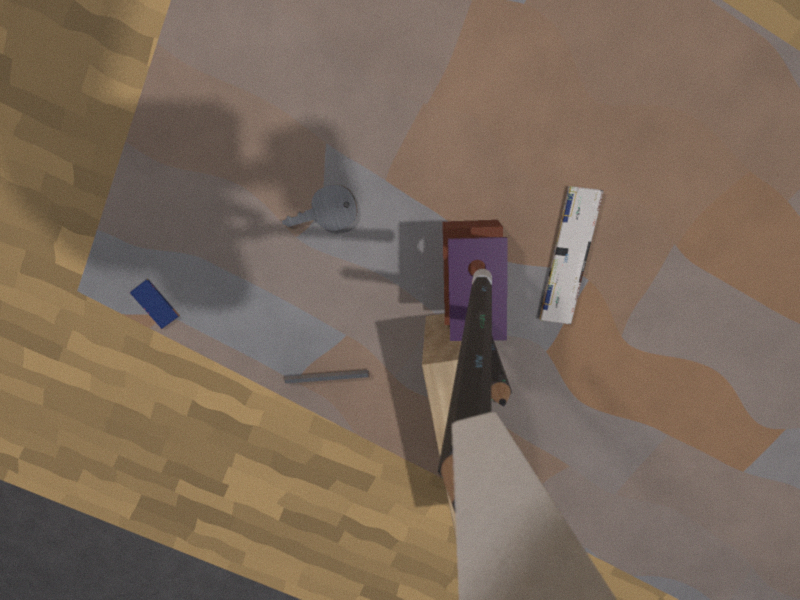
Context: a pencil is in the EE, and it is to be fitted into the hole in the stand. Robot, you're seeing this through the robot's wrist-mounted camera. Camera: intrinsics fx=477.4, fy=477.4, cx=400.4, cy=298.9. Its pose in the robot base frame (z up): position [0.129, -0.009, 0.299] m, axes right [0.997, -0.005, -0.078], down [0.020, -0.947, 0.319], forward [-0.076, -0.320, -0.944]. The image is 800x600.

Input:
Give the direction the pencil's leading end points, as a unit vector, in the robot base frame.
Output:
[0.10, -0.07, -0.99]
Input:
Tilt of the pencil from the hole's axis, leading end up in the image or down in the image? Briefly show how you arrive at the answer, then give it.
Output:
Leading end at [482, 277]
50 mm back along its center line: [479, 310]
If it were straight, that would be at [495, 304]
The difference has a component of 5.7 px down in the image
At about 3.08 px/mm, that's 5.7 / 3.08 = 1.9 mm
Its tail end leans asin(1.9 / 50) = 2° that way, so its leading end points up in the image
So: up
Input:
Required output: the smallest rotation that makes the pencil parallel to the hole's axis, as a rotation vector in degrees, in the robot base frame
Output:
[-2, 6, -1]
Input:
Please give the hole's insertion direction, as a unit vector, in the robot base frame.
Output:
[0.00, -0.11, -0.99]
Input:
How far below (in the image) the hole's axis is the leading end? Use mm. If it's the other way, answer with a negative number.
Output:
-2.5
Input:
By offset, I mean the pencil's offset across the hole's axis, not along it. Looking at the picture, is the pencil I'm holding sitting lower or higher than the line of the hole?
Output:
higher
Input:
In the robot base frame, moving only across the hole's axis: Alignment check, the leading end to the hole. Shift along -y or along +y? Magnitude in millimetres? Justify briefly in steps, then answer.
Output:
Move right ≈ 0.7 mm, along [1.00, 0.00, 0.00]
Move down in the image ≈ 2.5 mm, along [0.00, -0.99, 0.11]
y: 0.7 × 0.0 + 2.5 × -0.99 = -2.5 mm
So: 2.5 mm -y
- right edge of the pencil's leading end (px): [489, 277]
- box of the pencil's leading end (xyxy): [475, 270, 489, 284]
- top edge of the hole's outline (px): [477, 259]
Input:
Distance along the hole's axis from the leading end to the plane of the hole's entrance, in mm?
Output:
Hard to tell when looking along the axis: probably 19 to 45 mm. A side view would help.
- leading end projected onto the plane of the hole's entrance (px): [475, 263]
